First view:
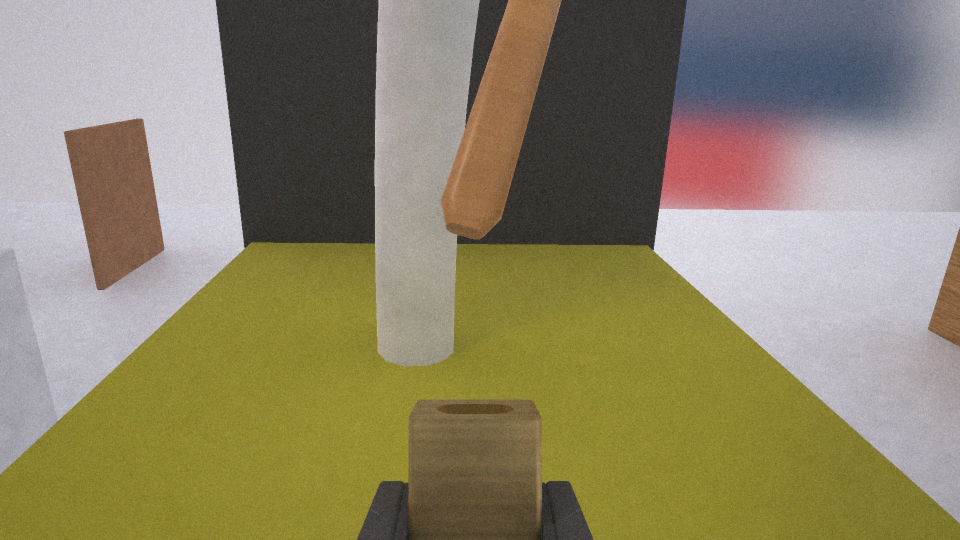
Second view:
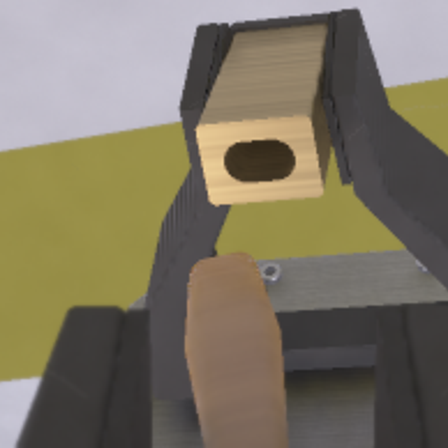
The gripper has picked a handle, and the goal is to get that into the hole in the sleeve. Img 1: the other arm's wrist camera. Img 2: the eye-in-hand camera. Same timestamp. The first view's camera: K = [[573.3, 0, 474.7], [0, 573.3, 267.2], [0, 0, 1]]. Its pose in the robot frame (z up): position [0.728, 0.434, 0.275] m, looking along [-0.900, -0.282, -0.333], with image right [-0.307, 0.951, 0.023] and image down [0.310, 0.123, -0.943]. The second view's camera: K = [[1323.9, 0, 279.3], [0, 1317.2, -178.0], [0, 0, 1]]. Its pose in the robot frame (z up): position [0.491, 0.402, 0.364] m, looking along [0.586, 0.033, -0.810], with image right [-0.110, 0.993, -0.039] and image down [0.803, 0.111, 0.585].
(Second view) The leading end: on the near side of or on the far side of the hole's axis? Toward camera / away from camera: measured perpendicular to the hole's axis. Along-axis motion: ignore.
far side

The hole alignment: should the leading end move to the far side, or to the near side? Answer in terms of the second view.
near side

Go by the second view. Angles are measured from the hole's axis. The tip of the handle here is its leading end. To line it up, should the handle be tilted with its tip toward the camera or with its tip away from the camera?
Tilt it 28.8° with its tip toward the camera.

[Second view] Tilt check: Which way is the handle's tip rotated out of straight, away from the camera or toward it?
The tip is rotated 28.8° away from the camera.

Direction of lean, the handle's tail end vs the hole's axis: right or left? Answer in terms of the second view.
right

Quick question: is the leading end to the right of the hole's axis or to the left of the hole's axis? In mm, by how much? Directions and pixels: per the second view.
left, 0.5 mm

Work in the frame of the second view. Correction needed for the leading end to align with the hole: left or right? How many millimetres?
right, 0.5 mm
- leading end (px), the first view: (464, 231)
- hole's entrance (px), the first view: (475, 408)
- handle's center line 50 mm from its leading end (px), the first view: (532, 8)
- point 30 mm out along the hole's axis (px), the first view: (475, 209)
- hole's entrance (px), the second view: (259, 161)
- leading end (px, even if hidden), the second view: (223, 271)
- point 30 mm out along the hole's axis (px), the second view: (227, 270)
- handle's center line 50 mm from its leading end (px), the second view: (231, 331)
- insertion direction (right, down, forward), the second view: [0.13, -0.25, 0.96]
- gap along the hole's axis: 26.4 mm
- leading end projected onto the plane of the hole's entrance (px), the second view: (252, 174)
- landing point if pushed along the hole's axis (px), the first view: (464, 412)

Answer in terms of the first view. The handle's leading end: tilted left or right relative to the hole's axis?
left

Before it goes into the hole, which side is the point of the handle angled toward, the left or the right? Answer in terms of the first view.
It's angled toward the left.

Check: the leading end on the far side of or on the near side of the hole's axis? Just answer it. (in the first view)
near side

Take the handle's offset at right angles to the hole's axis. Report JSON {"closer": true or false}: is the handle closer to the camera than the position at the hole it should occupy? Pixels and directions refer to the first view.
{"closer": true}
